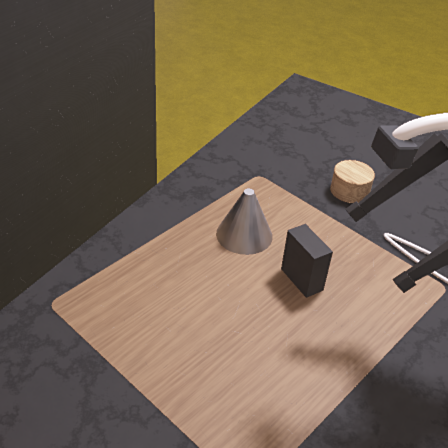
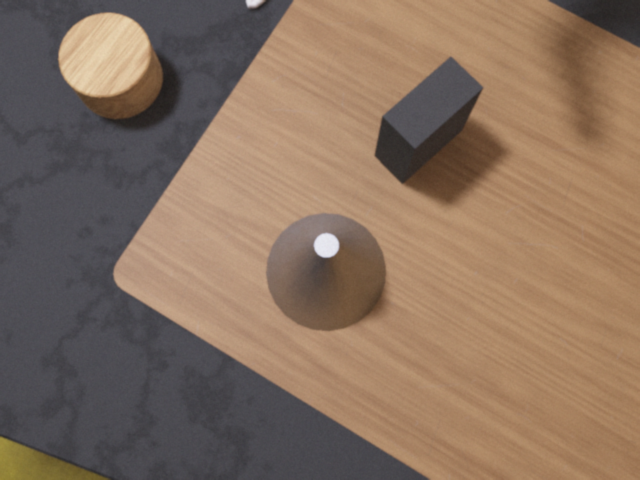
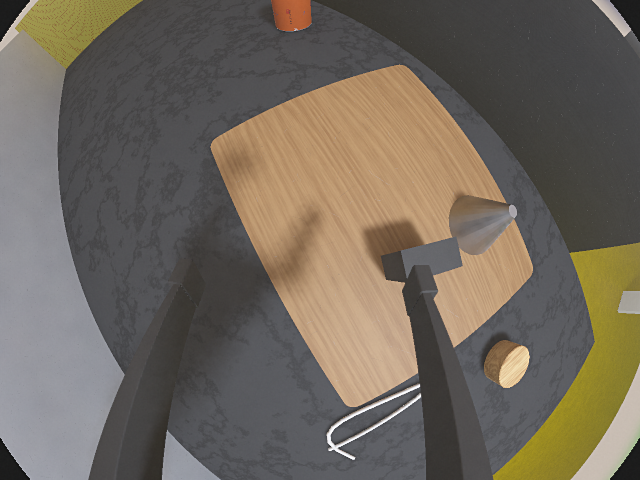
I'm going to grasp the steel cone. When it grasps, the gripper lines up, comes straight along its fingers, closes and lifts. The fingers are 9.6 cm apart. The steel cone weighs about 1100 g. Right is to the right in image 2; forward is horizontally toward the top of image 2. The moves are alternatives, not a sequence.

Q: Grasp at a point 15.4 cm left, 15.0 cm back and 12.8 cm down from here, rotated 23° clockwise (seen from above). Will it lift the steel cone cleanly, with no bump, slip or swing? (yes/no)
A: no

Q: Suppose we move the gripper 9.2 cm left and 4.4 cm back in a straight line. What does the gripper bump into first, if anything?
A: Nothing

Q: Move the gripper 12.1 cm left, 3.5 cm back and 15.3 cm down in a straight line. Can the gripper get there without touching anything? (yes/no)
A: no

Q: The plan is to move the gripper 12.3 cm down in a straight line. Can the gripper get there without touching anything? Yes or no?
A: Yes
